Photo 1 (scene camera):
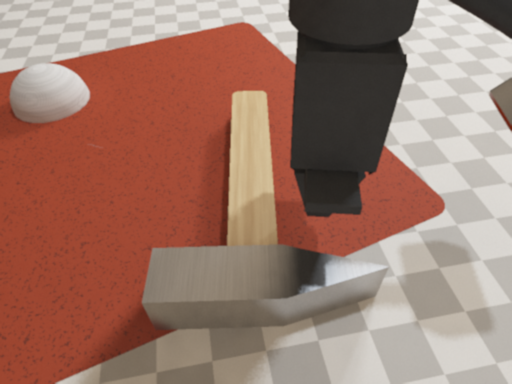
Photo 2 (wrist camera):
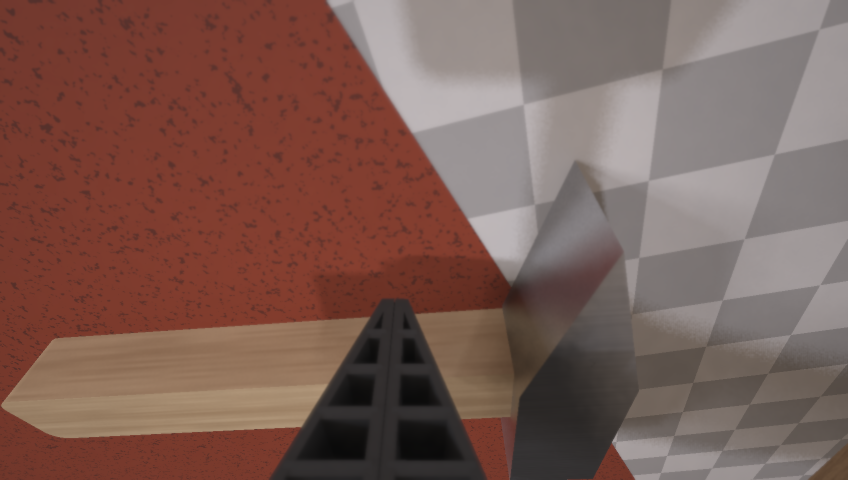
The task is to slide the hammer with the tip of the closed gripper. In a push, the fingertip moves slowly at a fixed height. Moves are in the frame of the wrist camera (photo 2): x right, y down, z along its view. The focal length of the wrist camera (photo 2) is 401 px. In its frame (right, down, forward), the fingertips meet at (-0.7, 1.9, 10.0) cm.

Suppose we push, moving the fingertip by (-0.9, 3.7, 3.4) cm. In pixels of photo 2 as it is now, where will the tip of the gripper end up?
(376, 408)

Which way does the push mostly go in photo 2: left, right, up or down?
down

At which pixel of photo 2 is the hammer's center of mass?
(531, 377)

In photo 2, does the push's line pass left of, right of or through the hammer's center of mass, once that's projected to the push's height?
Left of it

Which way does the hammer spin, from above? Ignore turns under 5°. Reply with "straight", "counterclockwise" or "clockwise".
counterclockwise

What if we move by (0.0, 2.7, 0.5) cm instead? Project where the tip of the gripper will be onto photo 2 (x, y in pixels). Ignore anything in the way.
(397, 415)

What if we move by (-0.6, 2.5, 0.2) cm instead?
(373, 412)

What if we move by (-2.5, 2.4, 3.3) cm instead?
(326, 368)

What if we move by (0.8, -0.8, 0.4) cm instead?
(427, 283)
